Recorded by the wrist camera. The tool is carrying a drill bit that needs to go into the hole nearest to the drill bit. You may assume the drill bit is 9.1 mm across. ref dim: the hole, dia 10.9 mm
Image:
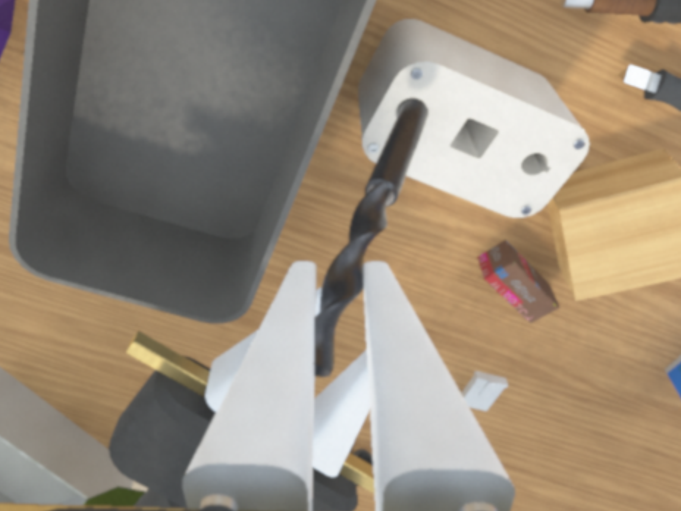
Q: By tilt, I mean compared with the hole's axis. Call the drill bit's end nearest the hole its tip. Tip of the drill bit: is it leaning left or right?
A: Right.
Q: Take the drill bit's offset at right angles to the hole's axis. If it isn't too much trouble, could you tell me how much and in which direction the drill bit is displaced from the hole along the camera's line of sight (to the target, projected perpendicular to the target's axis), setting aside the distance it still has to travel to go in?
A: 4.6 mm toward the camera
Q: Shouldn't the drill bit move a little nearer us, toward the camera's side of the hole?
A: No
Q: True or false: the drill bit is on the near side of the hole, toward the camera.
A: True
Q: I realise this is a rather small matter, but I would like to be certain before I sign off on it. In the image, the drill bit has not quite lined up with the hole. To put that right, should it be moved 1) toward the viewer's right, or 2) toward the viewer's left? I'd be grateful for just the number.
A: 2
